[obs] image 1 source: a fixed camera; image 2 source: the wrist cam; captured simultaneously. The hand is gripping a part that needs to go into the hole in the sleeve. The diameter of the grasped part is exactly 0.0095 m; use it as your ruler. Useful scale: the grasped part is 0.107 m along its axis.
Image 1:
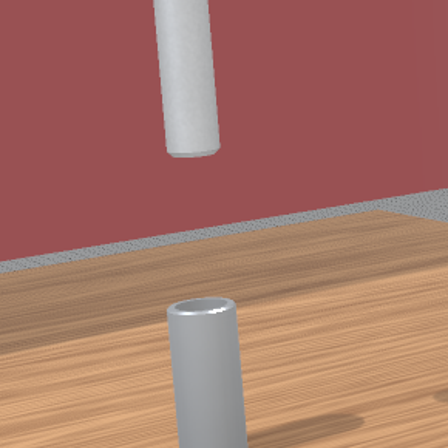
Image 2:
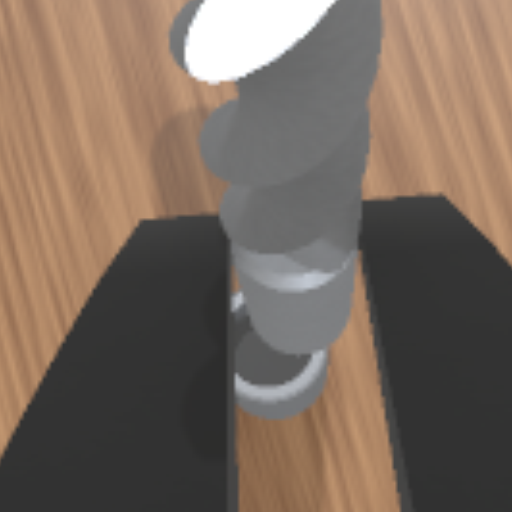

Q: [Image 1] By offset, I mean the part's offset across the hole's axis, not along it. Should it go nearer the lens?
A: No
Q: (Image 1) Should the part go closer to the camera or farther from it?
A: Farther
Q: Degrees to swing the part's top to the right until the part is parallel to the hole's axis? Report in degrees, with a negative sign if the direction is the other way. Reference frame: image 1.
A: 0
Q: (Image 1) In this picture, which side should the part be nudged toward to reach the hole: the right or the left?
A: It should be nudged toward the left.
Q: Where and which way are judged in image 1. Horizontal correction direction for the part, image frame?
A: left
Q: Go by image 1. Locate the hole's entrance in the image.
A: (201, 304)
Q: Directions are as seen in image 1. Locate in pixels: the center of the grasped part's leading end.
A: (194, 154)
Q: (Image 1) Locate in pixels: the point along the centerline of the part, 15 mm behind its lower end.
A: (186, 71)
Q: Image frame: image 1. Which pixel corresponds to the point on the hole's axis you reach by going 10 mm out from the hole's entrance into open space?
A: (196, 251)
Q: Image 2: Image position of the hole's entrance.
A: (268, 341)
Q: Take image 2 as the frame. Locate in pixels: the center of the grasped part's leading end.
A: (299, 304)
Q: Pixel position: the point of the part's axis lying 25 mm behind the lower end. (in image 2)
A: (296, 267)
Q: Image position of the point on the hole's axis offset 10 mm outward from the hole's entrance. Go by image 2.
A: (265, 331)
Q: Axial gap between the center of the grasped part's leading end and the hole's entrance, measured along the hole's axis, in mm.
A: 28.2 mm
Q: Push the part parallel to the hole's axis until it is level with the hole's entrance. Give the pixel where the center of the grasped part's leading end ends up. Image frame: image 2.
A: (302, 336)
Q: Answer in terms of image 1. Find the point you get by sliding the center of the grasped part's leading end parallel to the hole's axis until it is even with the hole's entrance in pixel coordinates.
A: (207, 308)
